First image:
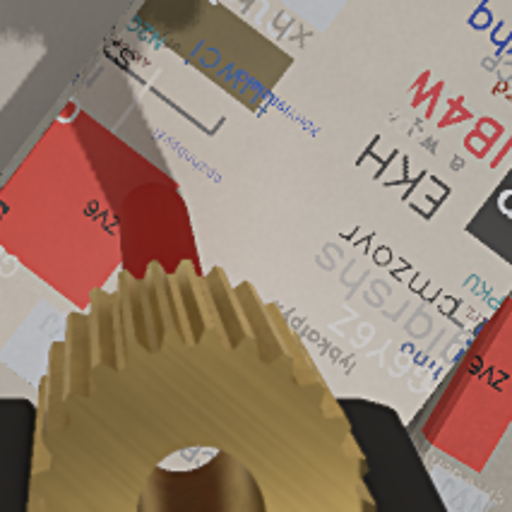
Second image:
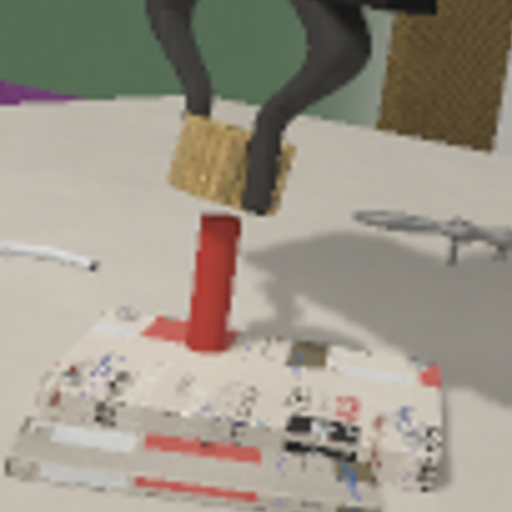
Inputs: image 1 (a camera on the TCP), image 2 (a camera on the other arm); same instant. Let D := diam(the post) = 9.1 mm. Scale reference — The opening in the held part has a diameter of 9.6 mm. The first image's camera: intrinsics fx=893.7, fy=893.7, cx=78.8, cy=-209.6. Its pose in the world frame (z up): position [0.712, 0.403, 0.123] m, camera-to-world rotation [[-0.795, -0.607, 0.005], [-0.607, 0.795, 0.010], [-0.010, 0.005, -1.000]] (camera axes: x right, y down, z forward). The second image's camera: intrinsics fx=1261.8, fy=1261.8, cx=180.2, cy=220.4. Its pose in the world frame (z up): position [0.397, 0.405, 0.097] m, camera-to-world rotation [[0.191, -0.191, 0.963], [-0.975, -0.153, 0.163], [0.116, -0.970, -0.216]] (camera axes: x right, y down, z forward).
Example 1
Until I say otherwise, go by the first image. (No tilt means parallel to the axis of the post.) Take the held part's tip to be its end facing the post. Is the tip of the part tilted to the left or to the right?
The tip is tilted to the left.
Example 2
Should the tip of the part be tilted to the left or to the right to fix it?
The tip should be tilted to the right.
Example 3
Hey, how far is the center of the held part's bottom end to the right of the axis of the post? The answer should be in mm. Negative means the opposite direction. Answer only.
-0.4
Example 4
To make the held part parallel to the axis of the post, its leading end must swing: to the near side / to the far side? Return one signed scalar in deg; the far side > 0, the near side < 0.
-11
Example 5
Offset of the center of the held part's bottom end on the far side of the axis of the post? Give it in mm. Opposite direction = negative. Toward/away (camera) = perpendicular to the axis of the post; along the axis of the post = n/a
0.6
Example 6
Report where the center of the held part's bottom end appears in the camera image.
[178, 411]
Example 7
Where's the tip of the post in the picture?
[177, 373]
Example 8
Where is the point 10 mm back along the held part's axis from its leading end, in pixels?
[191, 474]
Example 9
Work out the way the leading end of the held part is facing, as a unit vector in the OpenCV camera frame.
[0.00, 0.18, 0.98]
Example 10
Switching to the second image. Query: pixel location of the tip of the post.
[221, 217]
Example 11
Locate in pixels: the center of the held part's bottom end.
[220, 198]
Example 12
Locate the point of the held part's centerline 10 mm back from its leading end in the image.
[234, 155]
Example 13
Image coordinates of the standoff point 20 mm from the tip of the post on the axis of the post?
[232, 129]
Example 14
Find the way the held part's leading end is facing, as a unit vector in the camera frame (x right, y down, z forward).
[-0.29, 0.95, 0.13]
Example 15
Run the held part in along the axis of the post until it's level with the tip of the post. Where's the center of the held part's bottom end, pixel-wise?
[218, 216]
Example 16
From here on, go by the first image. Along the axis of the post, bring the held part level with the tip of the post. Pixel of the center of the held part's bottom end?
[173, 380]
